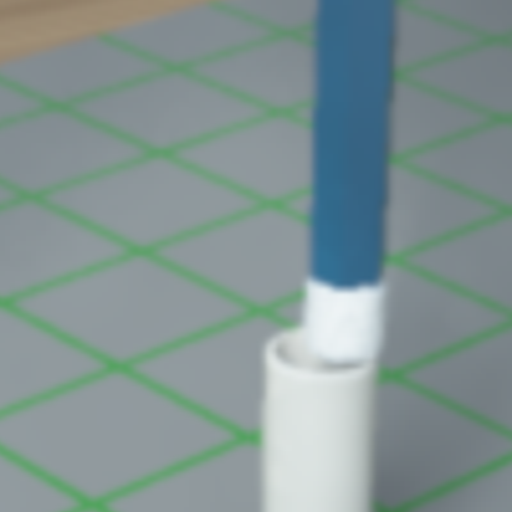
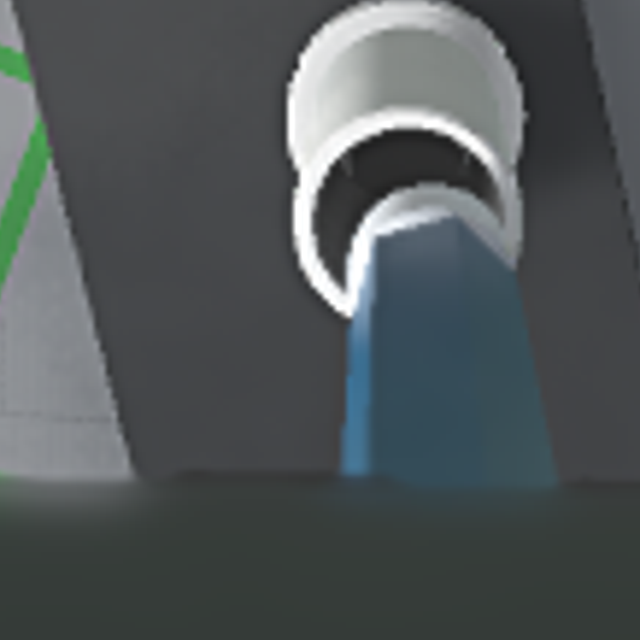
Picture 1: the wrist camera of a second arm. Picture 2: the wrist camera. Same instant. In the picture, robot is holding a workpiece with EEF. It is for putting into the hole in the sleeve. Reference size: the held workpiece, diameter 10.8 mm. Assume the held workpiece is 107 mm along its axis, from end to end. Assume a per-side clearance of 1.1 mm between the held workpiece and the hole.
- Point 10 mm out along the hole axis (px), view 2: [409, 252]

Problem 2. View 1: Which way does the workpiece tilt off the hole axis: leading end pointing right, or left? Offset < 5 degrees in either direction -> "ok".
ok
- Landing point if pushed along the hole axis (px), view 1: [344, 350]
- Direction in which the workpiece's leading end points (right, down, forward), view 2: [0.01, -0.20, 0.98]

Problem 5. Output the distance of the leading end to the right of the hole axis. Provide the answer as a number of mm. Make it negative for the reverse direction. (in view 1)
3

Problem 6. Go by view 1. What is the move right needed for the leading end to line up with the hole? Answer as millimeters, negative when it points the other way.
-3
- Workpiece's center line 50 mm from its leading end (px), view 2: [444, 461]
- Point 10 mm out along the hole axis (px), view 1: [324, 281]
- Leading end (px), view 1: [344, 349]
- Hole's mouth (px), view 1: [322, 351]
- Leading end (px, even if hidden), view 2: [431, 261]
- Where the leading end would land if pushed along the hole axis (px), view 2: [431, 260]
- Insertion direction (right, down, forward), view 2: [0.01, -0.20, 0.98]
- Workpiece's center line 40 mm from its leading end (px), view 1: [355, 54]
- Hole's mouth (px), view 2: [408, 222]
